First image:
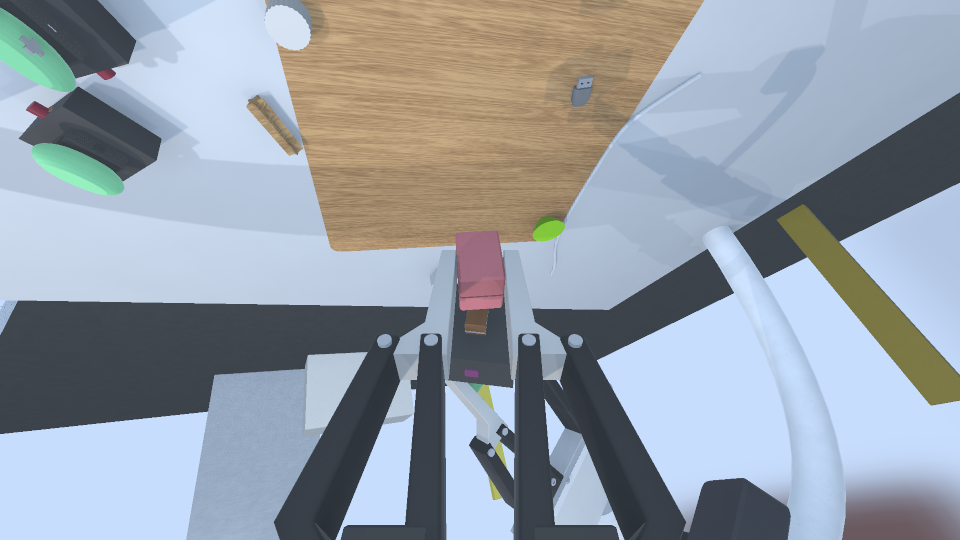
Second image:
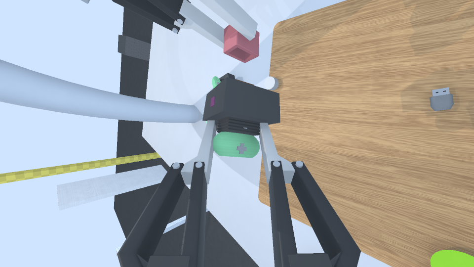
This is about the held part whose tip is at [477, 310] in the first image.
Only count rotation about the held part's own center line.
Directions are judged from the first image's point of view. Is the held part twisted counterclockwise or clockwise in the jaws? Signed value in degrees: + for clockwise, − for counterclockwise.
-29

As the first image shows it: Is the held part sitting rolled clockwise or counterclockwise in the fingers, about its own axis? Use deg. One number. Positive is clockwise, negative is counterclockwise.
-29

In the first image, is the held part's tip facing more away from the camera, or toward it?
toward
